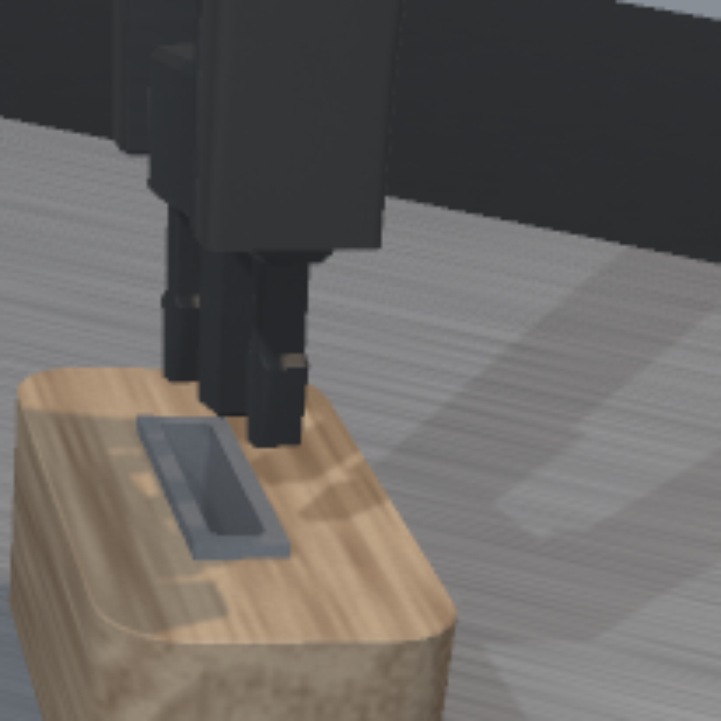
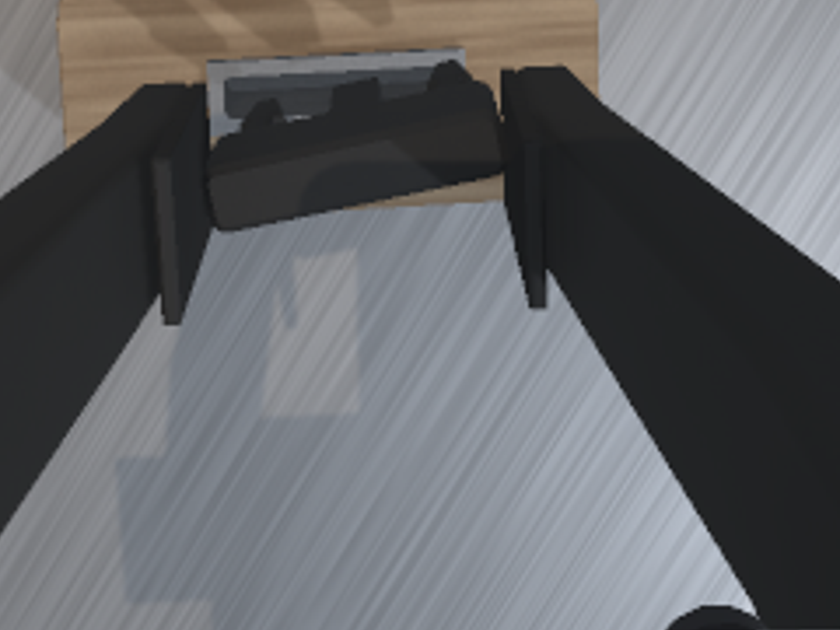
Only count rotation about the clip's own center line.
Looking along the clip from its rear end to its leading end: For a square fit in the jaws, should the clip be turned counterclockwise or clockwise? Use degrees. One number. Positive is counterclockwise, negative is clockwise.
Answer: -10
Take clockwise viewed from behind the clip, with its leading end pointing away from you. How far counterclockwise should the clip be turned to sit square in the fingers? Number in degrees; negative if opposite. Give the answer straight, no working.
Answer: -10
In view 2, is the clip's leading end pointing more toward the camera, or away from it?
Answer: Away
